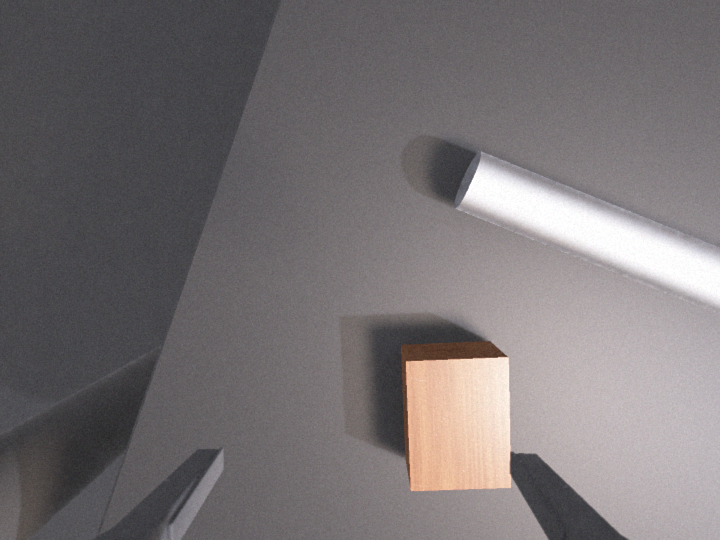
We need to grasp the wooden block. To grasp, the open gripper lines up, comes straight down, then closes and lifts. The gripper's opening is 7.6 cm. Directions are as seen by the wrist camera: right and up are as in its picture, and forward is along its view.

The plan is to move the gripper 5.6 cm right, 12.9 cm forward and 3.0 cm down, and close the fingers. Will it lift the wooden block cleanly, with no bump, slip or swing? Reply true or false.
true

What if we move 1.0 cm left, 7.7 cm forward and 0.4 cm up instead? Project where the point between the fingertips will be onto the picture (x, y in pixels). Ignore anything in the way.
[340, 375]

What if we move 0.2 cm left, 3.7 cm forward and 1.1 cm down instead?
[359, 446]

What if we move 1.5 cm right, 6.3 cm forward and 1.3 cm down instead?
[400, 426]

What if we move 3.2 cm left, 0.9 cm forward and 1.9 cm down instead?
[254, 513]
